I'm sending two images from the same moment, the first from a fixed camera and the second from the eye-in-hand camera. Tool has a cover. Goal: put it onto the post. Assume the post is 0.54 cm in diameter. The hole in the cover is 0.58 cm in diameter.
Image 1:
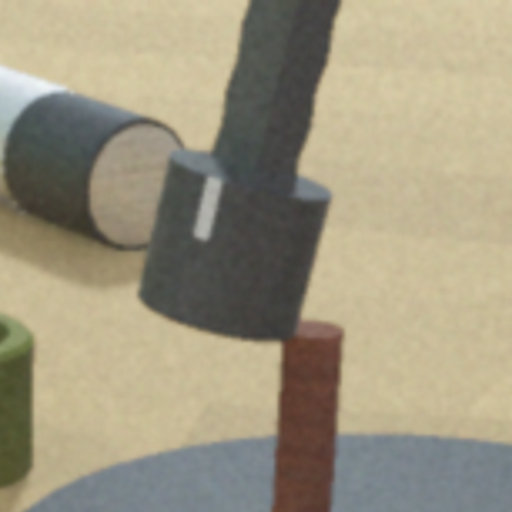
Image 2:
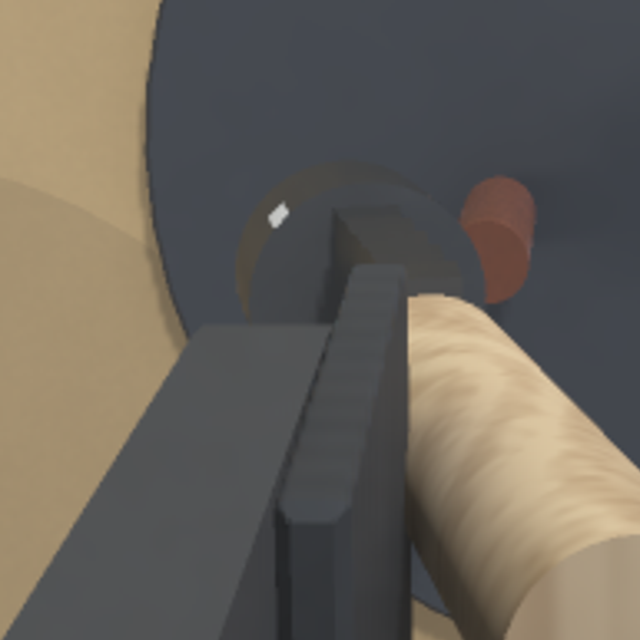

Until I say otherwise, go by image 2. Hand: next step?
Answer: Swing the cover's rear end 11.7° left, pivoting on its leading end. Shift the cover 9 mm right. Then slide it straight on.
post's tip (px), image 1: (313, 328)
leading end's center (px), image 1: (216, 316)
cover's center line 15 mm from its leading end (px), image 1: (259, 141)
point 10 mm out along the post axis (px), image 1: (320, 213)
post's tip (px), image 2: (487, 262)
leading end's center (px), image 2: (345, 268)
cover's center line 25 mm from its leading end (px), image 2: (397, 338)
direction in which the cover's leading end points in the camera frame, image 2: [-0.19, -0.14, 0.97]
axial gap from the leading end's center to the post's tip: 2 mm
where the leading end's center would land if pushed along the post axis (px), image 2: (348, 265)
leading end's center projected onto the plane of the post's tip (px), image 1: (215, 334)
